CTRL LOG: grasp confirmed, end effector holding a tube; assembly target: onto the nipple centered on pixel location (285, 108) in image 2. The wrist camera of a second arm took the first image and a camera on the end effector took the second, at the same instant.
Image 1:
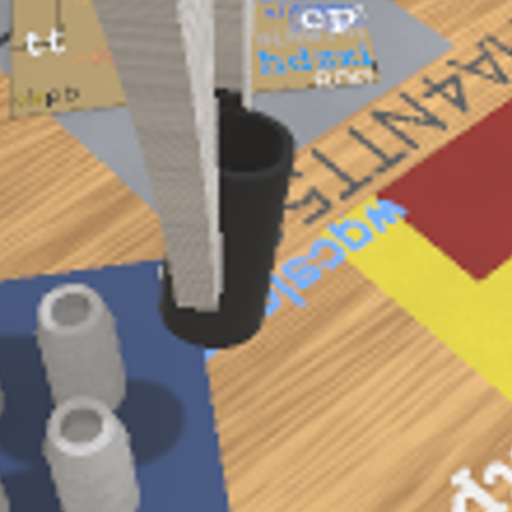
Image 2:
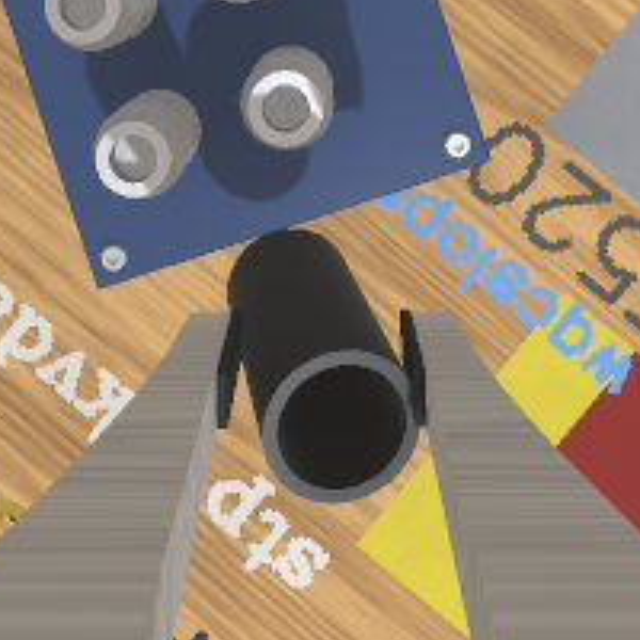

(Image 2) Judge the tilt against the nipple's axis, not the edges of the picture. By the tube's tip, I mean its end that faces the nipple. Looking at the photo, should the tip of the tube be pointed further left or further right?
It should be pointed further right.

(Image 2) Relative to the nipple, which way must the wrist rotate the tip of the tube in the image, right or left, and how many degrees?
Right, 11 degrees

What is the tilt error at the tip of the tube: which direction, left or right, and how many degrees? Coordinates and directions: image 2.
Left, 11°

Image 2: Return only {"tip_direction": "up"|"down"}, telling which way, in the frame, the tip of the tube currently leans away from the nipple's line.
{"tip_direction": "up"}

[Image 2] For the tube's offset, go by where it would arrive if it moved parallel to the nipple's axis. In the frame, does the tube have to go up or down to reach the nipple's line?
It has to go up in the frame.
